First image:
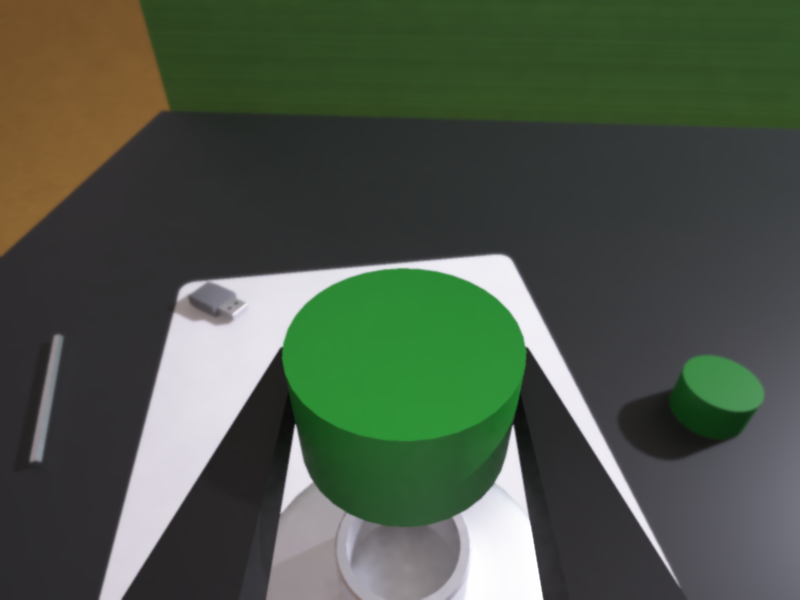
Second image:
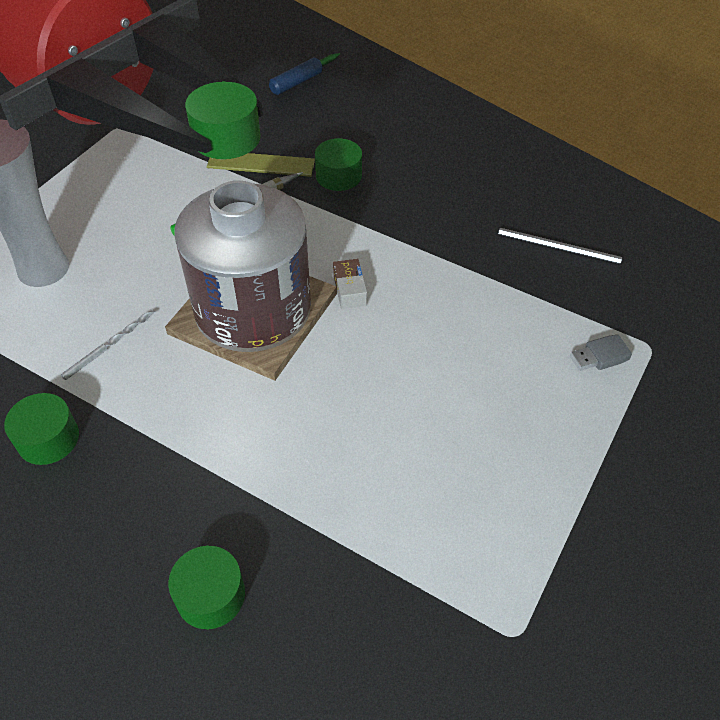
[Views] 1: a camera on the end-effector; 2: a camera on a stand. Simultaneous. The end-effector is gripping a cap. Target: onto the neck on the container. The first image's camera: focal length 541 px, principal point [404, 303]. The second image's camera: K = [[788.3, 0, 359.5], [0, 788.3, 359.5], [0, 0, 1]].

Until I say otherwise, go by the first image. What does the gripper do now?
It's lined up and straight, so guide it straight on.
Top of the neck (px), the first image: [403, 541]
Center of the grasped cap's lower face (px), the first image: [404, 429]
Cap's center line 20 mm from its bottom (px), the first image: [404, 342]
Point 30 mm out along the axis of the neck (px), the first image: [403, 459]
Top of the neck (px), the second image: [235, 197]
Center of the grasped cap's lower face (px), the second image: [226, 138]
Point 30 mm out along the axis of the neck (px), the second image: [228, 151]
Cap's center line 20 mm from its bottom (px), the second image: [221, 103]
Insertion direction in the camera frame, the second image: [-0.01, 0.61, 0.80]
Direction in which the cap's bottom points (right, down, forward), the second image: [-0.01, 0.61, 0.80]
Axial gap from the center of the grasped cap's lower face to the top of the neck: 38.3 mm
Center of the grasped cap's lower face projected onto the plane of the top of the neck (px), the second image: [235, 197]
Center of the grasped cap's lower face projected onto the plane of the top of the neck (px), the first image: [404, 541]
